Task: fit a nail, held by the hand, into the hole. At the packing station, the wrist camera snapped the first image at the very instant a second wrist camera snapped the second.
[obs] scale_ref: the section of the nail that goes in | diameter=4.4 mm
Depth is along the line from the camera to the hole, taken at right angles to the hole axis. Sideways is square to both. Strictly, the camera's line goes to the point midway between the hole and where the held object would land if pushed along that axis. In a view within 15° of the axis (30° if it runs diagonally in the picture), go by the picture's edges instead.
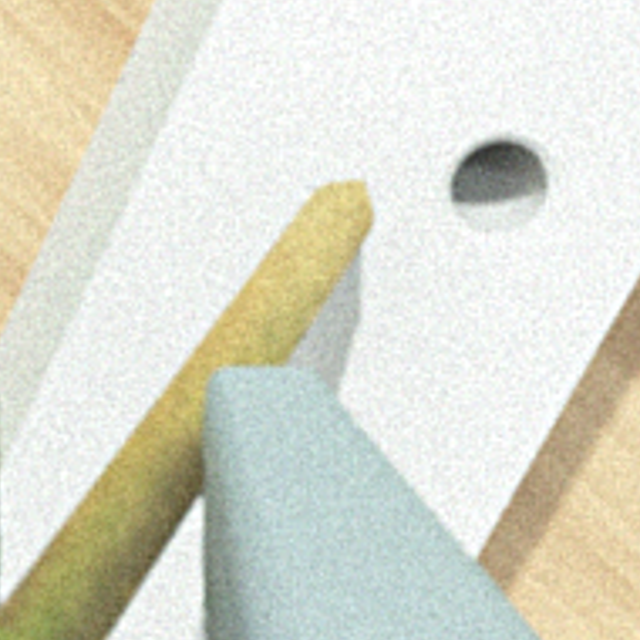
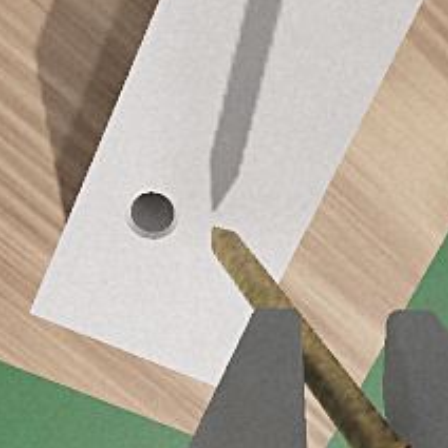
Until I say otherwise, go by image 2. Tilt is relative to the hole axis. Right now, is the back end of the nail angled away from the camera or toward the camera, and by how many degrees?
Toward the camera, 5 degrees
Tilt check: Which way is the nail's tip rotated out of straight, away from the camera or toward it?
The tip is rotated 5° away from the camera.
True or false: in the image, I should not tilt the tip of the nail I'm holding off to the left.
True
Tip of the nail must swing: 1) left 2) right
2
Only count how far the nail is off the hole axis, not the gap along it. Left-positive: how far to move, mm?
9.3 mm
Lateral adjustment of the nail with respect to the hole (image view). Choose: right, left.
Left
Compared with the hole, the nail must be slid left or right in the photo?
Left
